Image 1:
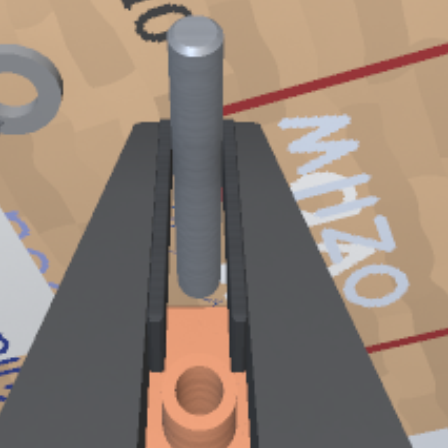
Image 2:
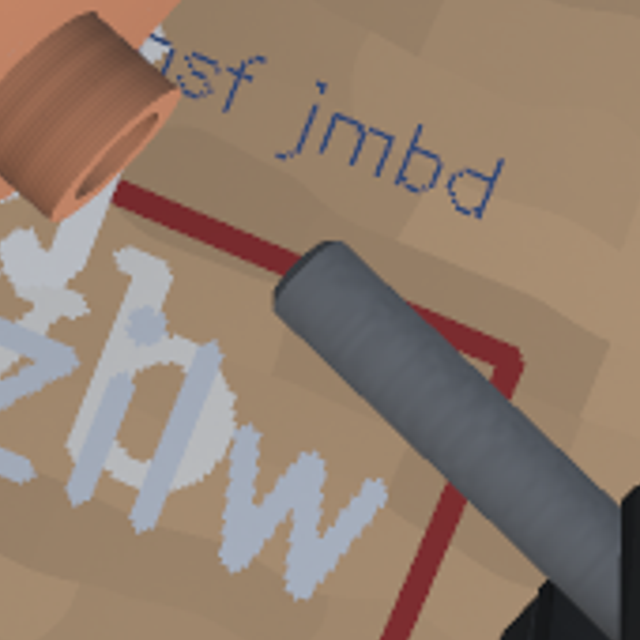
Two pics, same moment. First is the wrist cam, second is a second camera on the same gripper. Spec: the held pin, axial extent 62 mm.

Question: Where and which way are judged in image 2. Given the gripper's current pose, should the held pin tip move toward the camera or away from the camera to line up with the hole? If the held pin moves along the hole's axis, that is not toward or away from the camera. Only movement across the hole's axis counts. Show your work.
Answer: Image 2: tip at [300, 268], hole at [117, 155]
Image 1: tip at [199, 279], hole at [199, 389]
Let g be the gap along the axis, d the offset away from image 2's camera, and s the offset downward in image 2
s ≈ -2.8 mm
In image 2 it looks 16.4 mm out along the axis: 0.99 g + 0.16 d = 16.4
In image 1 it looks 16.5 mm out along the axis: 0.53 g + 0.81 d - 0.24 s = 16.5
Solving: g = 15.0 mm, d = 9.7 mm
=> Toward

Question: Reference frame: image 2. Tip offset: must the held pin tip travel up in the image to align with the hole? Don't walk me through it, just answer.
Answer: No

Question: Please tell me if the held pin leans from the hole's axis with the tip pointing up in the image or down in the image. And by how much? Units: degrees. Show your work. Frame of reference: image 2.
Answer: Tip at [300, 268]
30 mm back along its center line: [574, 532]
If it were straight, that would be at [580, 518]
The difference has a component of 15.2 px down in the image
At about 12.93 px/mm, that's 15.2 / 12.93 = 1.2 mm
Its rear end leans asin(1.2 / 30) = 2° that way, so its tip points up in the image
=> 2 degrees up

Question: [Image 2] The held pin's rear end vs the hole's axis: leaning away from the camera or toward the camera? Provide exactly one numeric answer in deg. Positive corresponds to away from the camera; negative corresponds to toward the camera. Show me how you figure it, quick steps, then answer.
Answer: If it were straight, the held pin would be seen about 87° from end-on
It's seen about 78° from end-on
Its rear end leans 87 - 78 = 9° toward the camera, so its tip points away from the camera
=> -9
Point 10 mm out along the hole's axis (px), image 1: [199, 352]
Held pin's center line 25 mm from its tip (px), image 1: [197, 195]
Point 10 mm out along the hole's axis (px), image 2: [219, 245]
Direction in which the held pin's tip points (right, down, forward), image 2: [-0.73, -0.67, 0.13]
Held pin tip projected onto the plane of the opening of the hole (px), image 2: [158, 142]
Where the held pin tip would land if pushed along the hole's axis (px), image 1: [199, 335]

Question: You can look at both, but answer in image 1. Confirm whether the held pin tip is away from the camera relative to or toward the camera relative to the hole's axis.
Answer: Away
